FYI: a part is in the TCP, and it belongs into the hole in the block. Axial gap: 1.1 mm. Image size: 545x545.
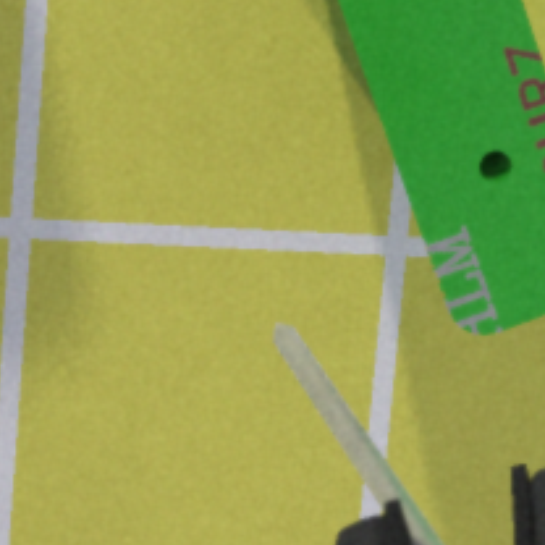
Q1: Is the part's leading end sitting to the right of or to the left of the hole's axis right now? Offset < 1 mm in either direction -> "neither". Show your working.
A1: Tip at (276, 324), hole at (495, 166)
Gap along the axis ≈ 1.1 mm
Pushed straight in, it lands at (276, 318)
Its miss has a component of 247.3 px to the left
Scale that way ≈ 12.27 px/mm
Offset = 247.3 / 12.27 = 20.2 mm
=> Left

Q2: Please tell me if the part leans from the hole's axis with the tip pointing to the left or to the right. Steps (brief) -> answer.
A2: Tip at (276, 324)
30 mm back along its center line: (381, 479)
If it were straight, that would be at (288, 509)
The difference has a component of 96.8 px to the right
At about 15.36 px/mm, that's 96.8 / 15.36 = 6.3 mm
Its back end leans asin(6.3 / 30) = 12° that way, so its tip points to the left
=> Left

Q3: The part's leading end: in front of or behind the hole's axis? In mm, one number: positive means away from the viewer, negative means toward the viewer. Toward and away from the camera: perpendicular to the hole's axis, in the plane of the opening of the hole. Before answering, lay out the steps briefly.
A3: Tip at (276, 324), hole at (495, 166)
Gap along the axis ≈ 1.1 mm
Pushed straight in, it lands at (276, 318)
Its miss has a component of 94.8 px away from the viewer
Scale that way ≈ 11.6 px/mm
Offset = 94.8 / 11.6 = 8.2 mm
=> 8.2
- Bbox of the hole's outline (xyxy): [479, 150, 511, 182]
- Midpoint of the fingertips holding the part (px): (472, 537)
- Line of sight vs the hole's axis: 20 degrees
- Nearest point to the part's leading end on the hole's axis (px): (497, 171)
